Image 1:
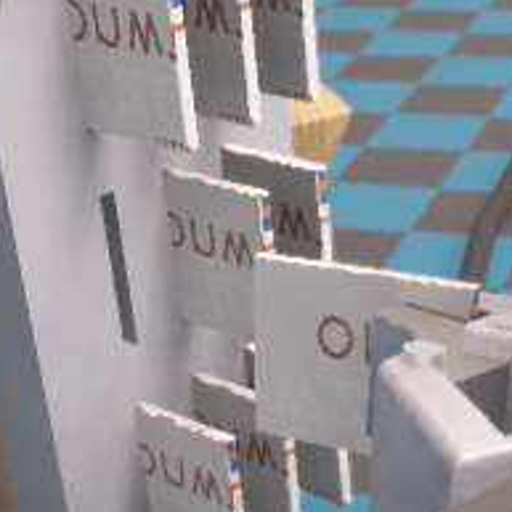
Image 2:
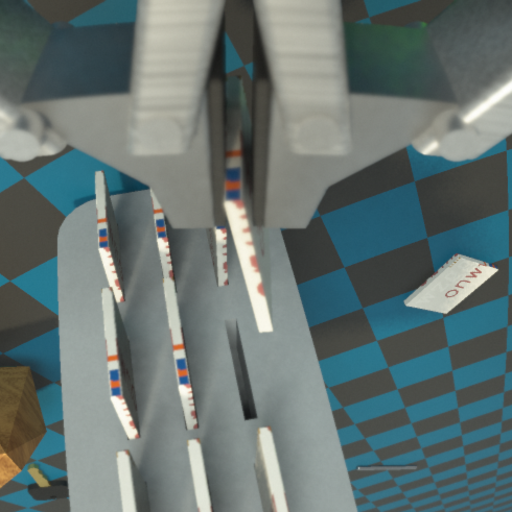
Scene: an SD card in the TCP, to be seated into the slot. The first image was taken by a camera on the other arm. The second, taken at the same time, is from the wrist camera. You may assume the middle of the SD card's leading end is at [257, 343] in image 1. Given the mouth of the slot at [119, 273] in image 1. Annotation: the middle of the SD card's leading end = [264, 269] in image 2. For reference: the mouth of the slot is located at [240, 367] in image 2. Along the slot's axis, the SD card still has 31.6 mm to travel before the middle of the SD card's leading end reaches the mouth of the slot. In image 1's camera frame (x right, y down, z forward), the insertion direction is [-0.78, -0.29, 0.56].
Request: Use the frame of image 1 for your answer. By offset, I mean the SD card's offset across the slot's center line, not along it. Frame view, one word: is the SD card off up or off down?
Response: down

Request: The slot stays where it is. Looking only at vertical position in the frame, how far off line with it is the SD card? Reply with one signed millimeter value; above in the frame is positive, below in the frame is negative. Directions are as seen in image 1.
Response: -3.2 mm

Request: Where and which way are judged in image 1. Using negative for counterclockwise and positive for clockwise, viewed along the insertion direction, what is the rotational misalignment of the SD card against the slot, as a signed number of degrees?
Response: +10.4°

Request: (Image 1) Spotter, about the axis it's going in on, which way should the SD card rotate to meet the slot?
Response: Counterclockwise

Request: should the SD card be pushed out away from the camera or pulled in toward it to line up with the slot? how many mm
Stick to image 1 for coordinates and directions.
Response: pushed out away from the camera, 3.0 mm

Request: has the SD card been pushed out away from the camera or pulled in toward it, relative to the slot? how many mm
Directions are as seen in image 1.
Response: pulled in toward the camera, 3.0 mm

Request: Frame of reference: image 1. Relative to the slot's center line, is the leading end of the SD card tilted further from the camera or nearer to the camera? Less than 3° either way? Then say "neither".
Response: nearer

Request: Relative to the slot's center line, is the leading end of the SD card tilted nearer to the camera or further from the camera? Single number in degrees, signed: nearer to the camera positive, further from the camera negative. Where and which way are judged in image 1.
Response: 6.9
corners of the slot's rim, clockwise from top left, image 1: [99, 196], [114, 190], [138, 345], [124, 352]
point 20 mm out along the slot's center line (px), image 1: [217, 304]
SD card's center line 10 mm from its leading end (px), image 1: [321, 355]
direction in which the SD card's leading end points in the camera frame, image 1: [-0.87, -0.19, 0.46]
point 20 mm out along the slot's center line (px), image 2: [240, 315]
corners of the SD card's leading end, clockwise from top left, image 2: [256, 215], [268, 214], [272, 331], [259, 332]
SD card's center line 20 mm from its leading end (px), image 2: [247, 192]
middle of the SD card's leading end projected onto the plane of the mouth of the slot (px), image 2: [259, 359]
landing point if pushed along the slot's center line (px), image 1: [98, 290]
